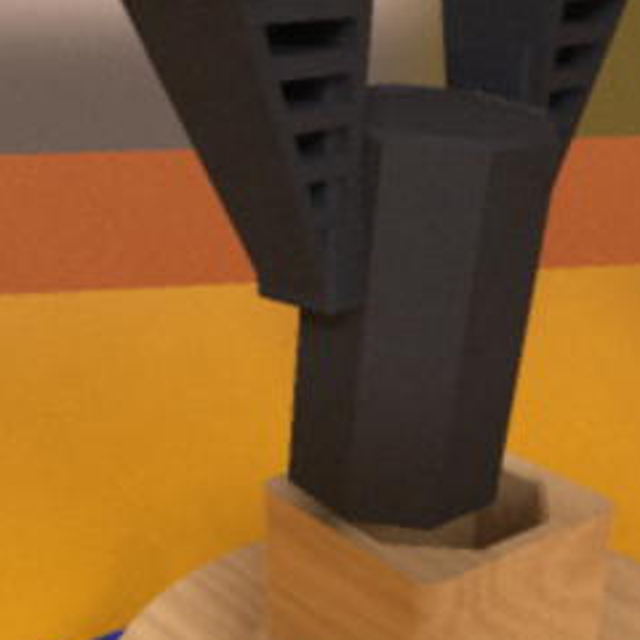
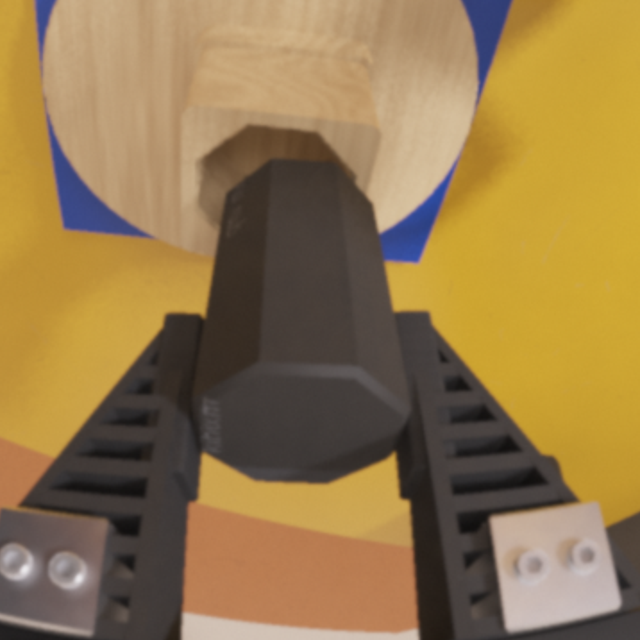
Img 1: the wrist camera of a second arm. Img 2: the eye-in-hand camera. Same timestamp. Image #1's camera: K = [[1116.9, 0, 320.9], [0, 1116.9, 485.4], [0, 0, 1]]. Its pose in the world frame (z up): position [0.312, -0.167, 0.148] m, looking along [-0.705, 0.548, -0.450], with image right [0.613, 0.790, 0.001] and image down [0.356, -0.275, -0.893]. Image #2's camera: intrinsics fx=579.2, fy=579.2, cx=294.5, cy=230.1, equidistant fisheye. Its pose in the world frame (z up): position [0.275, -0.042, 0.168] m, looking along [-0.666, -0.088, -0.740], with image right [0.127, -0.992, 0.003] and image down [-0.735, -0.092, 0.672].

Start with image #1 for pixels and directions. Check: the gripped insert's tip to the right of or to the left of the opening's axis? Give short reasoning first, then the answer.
Leading end at (391, 476), opening at (435, 493)
Gap along the axis ≈ 3.4 mm
Pushed straight in, it lands at (390, 494)
Its miss has a component of 45.1 px to the left
Scale that way ≈ 5.94 px/mm
Offset = 45.1 / 5.94 = 7.6 mm
Final answer: Left
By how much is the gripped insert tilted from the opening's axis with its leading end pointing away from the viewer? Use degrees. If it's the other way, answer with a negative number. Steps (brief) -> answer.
If it were straight, the gripped insert would be seen about 64° from end-on
It's seen about 60° from end-on
Its rear end leans 64 - 60 = 4° toward the viewer, so its leading end points away from the viewer
Final answer: 4
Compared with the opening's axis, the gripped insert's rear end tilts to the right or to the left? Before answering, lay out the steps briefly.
Leading end at (391, 476)
50 mm back along its center line: (428, 178)
If it were straight, that would be at (401, 171)
The difference has a component of 27.9 px to the right
At about 6.87 px/mm, that's 27.9 / 6.87 = 4.1 mm
Its rear end leans asin(4.1 / 50) = 5° that way, so its leading end points to the left
Final answer: Right
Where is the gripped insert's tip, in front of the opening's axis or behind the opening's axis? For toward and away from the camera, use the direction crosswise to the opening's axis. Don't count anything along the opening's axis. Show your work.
Image #1: leading end at (391, 476), opening at (435, 493)
Image #2: leading end at (297, 219), opening at (273, 193)
Let g be the gap along the axis, d the offset away from image #1's camera, and s the offset to the right in image #1
s ≈ -7.6 mm
In image #1 it looks 2.5 mm out along the axis: 0.89 g + 0.45 d + 0.01 s = 2.5
In image #2 it looks 6.0 mm across the axis (right is positive): -0.73 d - 0.68 s = 6.0
Solving: g = 3.5 mm, d = -1.1 mm
Final answer: In front
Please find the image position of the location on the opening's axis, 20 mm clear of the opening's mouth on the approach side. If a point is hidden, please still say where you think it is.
(441, 382)
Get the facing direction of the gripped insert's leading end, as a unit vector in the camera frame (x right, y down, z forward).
[-0.08, 0.86, 0.51]
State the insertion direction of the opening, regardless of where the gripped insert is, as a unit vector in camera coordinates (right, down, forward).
[0.00, 0.89, 0.45]
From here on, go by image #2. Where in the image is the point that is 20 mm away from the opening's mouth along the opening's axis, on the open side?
(270, 253)
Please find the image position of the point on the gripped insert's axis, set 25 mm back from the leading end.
(298, 291)
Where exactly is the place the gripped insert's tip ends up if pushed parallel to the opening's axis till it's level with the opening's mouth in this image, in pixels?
(297, 210)
